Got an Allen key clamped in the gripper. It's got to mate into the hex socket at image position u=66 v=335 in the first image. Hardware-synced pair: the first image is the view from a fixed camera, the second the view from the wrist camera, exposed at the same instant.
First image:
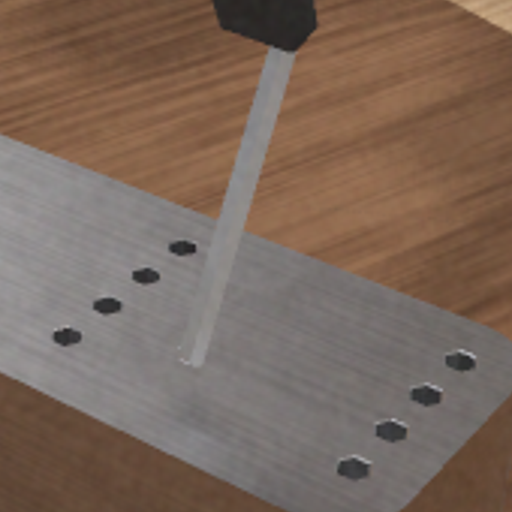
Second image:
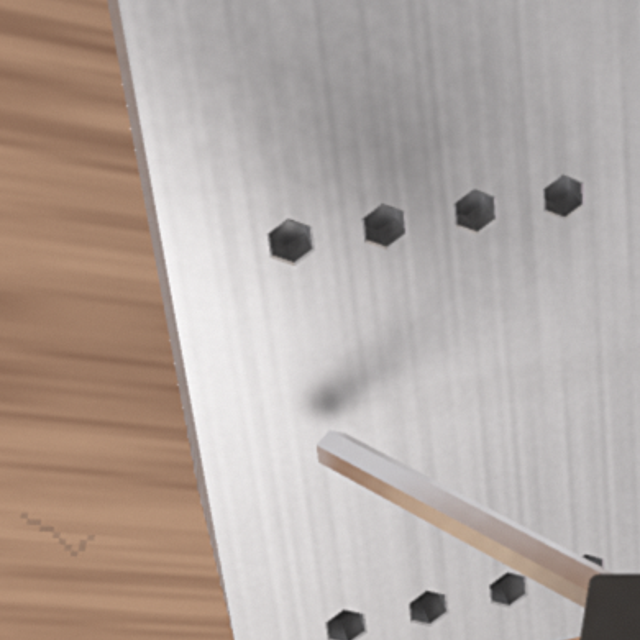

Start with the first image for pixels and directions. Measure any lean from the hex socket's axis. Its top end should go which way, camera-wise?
Toward the camera.
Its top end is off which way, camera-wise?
Away from the camera.
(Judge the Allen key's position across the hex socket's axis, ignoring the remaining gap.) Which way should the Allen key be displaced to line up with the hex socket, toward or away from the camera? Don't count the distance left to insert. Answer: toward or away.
away
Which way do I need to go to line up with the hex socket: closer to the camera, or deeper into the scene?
Deeper into the scene.
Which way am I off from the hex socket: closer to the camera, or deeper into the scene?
Closer to the camera.
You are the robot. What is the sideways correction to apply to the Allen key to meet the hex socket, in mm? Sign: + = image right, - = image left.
-15.4 mm
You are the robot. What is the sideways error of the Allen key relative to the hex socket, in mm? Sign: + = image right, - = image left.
+15.4 mm
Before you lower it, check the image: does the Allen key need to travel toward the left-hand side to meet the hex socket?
Yes
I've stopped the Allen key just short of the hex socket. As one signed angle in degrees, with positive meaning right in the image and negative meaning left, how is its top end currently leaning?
15.6°
